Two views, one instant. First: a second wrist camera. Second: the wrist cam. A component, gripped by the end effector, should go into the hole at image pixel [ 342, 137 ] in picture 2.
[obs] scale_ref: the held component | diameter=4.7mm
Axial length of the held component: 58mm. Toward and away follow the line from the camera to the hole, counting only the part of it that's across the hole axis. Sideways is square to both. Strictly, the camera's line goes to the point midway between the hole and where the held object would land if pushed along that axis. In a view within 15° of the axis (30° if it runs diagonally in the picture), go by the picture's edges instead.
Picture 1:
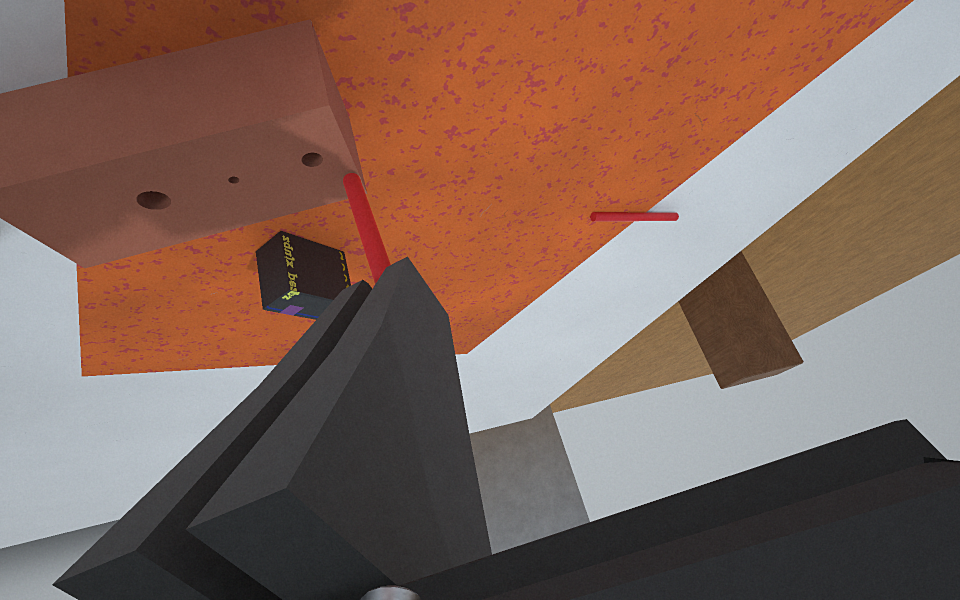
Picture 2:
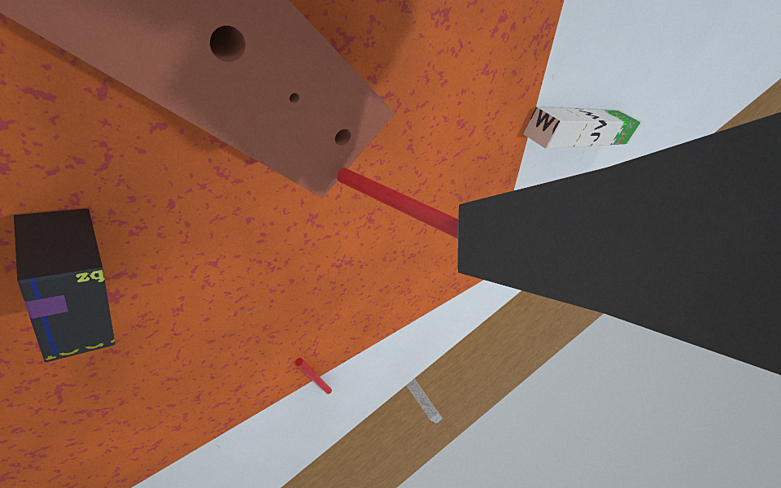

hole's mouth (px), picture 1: [312, 159]
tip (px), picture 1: [351, 180]
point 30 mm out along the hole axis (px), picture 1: [331, 258]
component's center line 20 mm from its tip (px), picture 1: [366, 225]
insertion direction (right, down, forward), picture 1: [-0.27, -0.88, 0.39]
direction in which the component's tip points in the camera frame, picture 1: [-0.34, -0.70, 0.63]
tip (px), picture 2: [342, 175]
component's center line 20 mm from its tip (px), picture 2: [392, 198]
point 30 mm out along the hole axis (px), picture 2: [399, 194]
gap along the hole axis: 2 mm
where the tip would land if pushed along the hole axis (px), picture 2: [339, 171]
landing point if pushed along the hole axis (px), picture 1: [350, 173]

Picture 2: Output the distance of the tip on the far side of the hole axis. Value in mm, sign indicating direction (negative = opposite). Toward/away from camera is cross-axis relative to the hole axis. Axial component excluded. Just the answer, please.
8

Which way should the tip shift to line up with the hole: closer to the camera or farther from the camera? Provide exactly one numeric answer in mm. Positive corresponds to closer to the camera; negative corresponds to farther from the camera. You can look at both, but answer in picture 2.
8

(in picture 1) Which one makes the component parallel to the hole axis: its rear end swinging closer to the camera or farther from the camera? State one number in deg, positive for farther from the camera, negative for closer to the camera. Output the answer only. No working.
17.5

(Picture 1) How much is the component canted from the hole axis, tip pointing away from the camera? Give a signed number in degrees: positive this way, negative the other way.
17.5
